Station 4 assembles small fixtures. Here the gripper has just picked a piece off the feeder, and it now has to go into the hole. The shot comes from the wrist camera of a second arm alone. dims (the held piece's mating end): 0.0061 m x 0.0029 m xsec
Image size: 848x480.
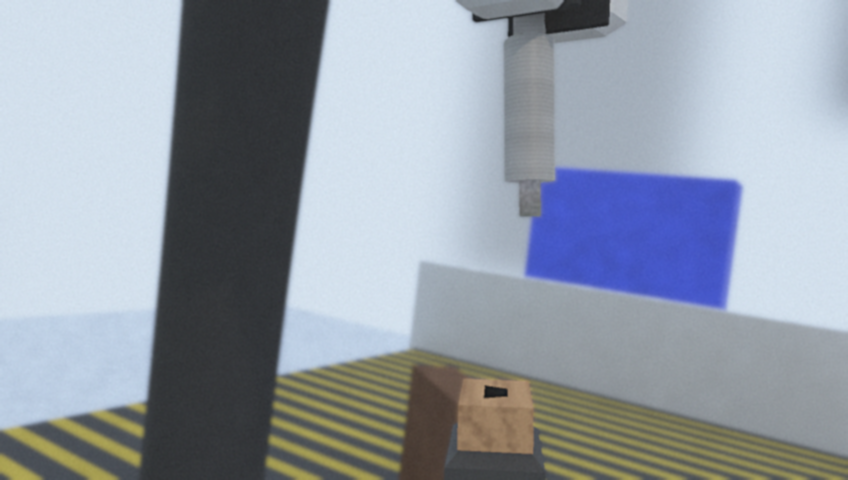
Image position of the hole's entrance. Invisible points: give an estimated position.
(495, 392)
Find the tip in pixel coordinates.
(529, 217)
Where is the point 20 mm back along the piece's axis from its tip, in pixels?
(528, 63)
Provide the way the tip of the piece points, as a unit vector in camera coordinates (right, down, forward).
[0.01, 1.00, 0.02]
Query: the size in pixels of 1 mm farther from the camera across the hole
2.1
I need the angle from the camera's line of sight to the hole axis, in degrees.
74°
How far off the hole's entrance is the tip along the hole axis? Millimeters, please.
23 mm
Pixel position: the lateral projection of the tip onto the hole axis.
(498, 216)
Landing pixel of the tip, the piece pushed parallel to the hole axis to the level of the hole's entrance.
(526, 393)
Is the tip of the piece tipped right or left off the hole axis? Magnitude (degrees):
right, 1°
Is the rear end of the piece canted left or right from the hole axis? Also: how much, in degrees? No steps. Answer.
left, 1°
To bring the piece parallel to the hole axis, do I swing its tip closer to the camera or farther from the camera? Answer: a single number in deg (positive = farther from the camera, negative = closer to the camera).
1
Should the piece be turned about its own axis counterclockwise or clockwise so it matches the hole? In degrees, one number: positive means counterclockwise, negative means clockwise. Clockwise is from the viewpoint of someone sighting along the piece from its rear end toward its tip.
1
